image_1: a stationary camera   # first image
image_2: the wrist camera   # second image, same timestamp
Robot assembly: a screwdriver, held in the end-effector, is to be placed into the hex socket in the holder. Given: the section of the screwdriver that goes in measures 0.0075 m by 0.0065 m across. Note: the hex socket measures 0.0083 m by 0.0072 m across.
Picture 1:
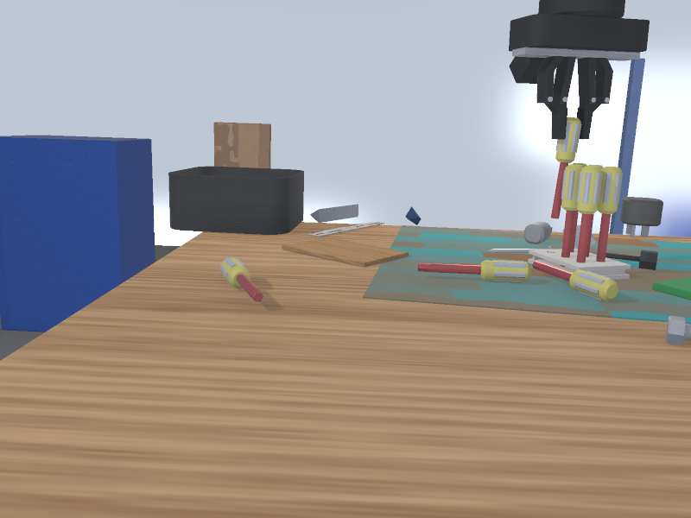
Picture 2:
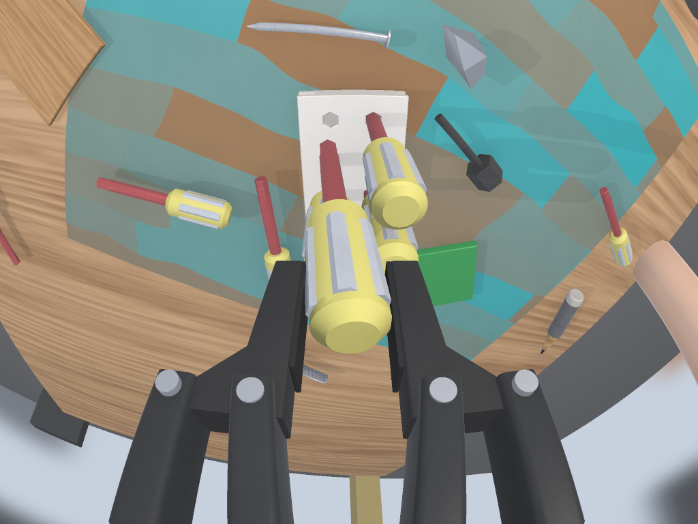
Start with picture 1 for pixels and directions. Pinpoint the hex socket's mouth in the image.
(551, 252)

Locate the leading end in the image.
(554, 218)

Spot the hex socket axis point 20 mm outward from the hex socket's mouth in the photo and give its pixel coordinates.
(553, 231)

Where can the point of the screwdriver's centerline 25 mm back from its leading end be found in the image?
(559, 191)

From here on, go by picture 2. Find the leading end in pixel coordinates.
(327, 147)

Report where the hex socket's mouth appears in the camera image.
(330, 120)

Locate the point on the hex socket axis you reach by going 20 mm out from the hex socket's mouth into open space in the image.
(329, 134)

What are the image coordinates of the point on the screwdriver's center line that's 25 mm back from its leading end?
(331, 174)

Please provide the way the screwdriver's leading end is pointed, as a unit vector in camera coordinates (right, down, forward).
[-0.10, -0.66, 0.75]

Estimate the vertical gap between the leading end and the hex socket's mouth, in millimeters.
32.8

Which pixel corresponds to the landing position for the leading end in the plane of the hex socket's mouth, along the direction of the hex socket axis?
(329, 122)

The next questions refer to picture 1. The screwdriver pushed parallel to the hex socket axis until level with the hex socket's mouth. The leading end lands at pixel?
(551, 252)

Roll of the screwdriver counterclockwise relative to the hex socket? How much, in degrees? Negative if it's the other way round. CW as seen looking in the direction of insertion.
0

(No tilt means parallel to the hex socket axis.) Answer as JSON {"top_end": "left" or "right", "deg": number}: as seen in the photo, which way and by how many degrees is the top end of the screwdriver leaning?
{"top_end": "right", "deg": 3}

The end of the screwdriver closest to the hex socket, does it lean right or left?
It leans left.

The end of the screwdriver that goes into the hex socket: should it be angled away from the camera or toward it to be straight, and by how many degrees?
Away from the camera, 2°

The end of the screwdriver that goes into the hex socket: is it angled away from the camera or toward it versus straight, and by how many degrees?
Toward the camera, 2°

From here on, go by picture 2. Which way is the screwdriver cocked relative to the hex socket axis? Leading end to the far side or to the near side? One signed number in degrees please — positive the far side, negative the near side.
0
